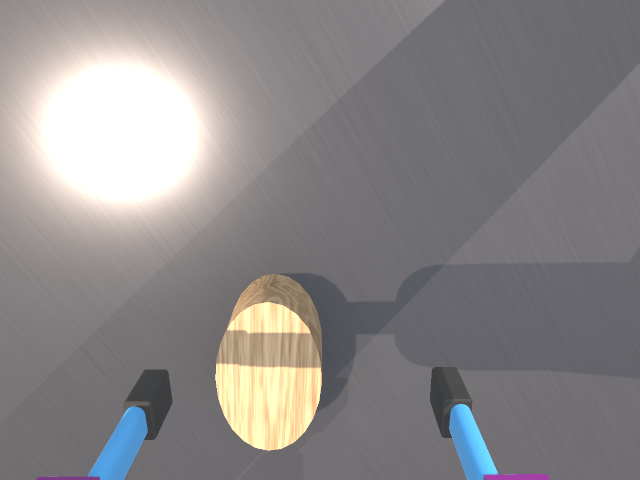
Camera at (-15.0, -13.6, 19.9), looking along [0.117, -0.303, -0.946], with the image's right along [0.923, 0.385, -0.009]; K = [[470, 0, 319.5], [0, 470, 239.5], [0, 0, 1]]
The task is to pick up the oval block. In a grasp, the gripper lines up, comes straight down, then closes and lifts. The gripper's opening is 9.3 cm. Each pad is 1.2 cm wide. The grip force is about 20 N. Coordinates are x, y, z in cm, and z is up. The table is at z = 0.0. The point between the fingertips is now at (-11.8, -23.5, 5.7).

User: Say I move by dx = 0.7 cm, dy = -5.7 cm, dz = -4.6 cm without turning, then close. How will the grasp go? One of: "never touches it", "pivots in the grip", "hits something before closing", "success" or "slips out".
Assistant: slips out

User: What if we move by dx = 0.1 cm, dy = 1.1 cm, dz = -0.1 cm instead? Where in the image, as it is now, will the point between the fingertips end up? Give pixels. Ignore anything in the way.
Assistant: (313, 361)
